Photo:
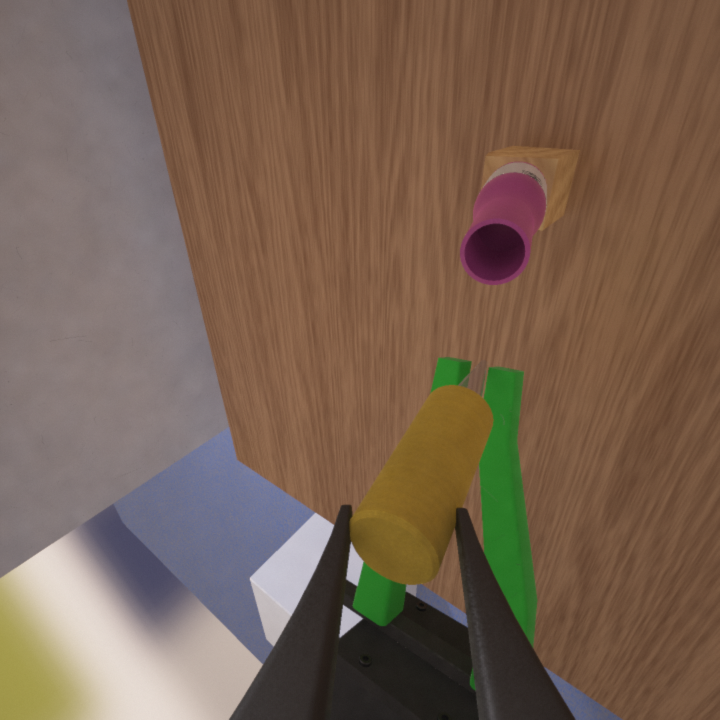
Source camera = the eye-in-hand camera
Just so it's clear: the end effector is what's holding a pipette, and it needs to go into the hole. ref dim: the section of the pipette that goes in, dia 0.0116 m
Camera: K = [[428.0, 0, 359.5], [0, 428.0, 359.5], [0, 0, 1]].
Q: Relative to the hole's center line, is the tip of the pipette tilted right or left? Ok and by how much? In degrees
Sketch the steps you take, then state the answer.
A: Tip at x=484, y=362
50 mm back along its center line: x=440, y=449
If it were straight, that would be at x=459, y=460
The difference has a component of 21.6 px left
At about 3.94 px/mm, that's 21.6 / 3.94 = 5.5 mm
Its tail end leans asin(5.5 / 50) = 6° that way, so its tip points right
=> Right, 6°

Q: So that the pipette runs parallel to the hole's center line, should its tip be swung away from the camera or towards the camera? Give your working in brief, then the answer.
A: If it were straight, the pipette would be seen about 32° from end-on
It's seen about 31° from end-on
Its tail end leans 32 - 31 = 1° towards the camera, so its tip points away from the camera
=> Towards

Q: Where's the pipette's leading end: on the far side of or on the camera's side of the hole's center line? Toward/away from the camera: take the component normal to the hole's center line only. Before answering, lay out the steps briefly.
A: Tip at x=484, y=362, hole at x=494, y=253
Gap along the axis ≈ 10.2 mm
Pushed straight in, it lands at x=487, y=348
Its miss has a component of 94.3 px away from the camera
Scale that way ≈ 2.65 px/mm
Offset = 94.3 / 2.65 = 35.6 mm
=> Far side
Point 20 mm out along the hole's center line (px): x=486, y=274
